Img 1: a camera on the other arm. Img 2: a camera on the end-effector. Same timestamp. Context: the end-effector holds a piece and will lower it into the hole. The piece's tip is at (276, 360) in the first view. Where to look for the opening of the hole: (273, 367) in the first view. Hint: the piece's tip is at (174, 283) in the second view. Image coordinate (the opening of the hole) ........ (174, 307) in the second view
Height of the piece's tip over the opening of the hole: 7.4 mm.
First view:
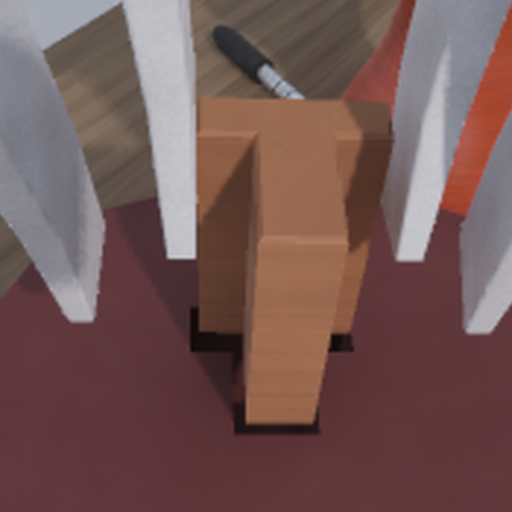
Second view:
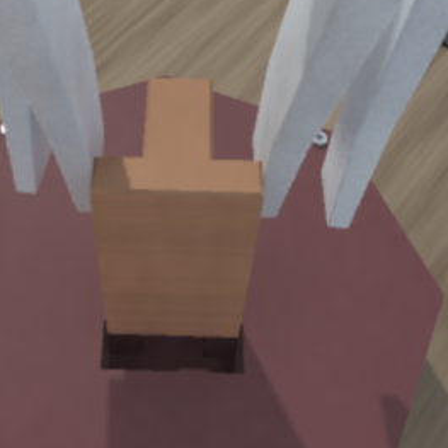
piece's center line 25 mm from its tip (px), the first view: (284, 290)
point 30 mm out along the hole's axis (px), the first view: (280, 276)
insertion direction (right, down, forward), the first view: [-0.04, 0.58, 0.81]
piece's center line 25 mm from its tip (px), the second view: (175, 228)
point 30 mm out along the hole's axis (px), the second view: (176, 254)
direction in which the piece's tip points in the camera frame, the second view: [0.00, 0.54, 0.84]
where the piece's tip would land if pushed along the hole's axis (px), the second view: (173, 295)
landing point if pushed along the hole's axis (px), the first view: (274, 380)

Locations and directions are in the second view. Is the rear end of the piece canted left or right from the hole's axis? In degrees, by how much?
0°

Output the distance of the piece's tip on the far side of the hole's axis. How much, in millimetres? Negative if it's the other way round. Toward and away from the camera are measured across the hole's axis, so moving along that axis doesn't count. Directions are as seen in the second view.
4

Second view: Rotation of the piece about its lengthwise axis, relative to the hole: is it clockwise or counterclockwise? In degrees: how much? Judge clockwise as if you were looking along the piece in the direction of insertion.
0°

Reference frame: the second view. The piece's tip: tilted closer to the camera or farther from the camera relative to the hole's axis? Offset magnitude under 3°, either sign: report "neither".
closer

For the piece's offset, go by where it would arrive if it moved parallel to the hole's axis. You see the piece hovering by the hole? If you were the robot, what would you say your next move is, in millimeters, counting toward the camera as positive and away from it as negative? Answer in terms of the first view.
-4 mm

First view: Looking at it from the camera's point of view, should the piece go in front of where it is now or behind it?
behind
